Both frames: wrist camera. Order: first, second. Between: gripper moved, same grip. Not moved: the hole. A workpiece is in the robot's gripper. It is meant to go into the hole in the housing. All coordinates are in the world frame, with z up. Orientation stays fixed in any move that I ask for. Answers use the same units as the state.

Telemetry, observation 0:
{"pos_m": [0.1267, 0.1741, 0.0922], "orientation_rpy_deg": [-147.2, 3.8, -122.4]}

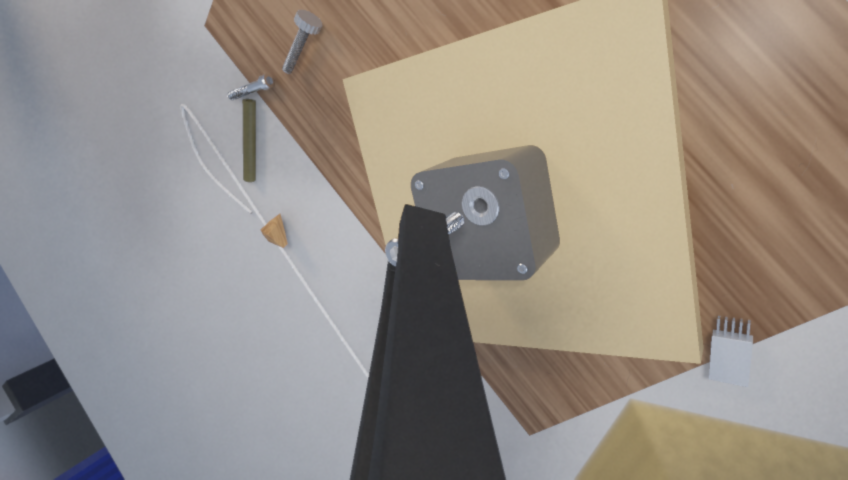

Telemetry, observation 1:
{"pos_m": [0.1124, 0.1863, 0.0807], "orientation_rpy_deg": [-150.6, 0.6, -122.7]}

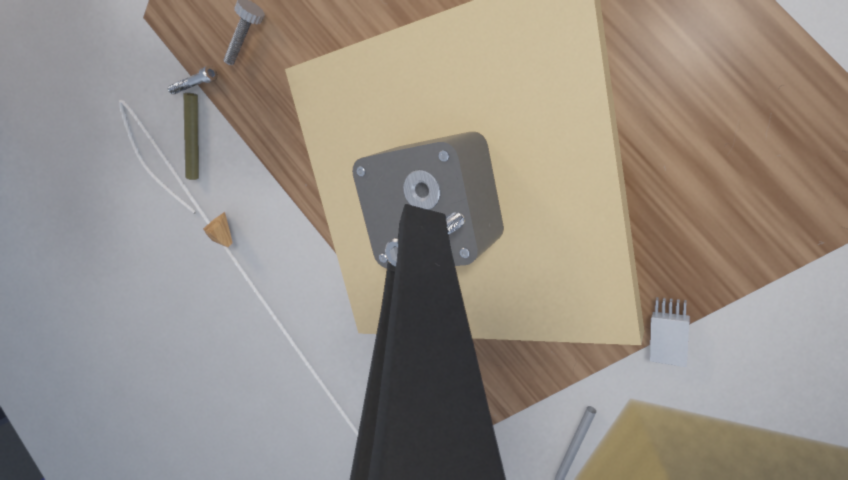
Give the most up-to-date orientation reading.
[-150.6, 0.6, -122.7]
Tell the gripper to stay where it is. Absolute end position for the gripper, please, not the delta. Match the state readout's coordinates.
[0.1124, 0.1863, 0.0807]
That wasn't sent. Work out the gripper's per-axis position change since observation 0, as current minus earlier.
[-0.0143, 0.0122, -0.0115]
